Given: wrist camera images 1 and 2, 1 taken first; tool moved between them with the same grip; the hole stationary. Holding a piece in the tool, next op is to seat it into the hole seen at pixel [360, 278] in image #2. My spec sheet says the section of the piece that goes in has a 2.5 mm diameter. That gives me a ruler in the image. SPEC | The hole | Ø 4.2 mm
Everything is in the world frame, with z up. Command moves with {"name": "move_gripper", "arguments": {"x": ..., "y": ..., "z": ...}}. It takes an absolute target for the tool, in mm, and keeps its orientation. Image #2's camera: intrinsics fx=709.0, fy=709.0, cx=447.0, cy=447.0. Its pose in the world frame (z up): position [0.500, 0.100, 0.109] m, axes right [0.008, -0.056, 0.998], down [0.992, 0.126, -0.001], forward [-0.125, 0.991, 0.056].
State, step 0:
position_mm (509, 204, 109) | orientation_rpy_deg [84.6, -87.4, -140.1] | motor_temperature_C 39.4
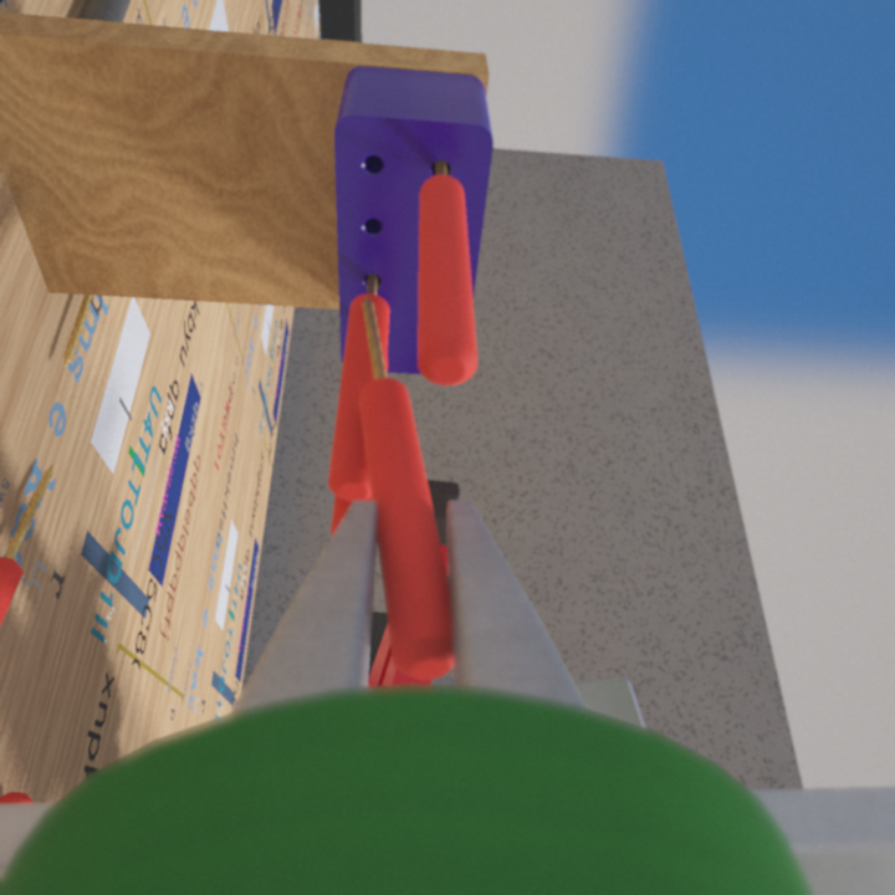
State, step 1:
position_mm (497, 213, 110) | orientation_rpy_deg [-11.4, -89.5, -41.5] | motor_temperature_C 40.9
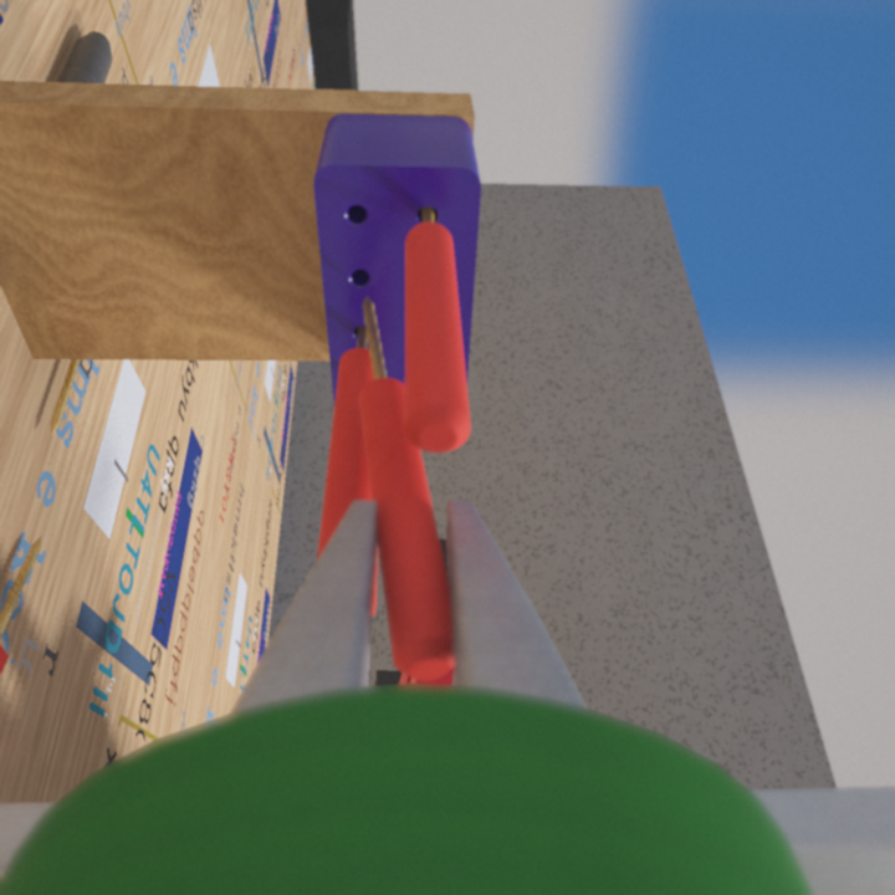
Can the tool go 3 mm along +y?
{"name": "move_gripper", "arguments": {"x": 497, "y": 216, "z": 110}}
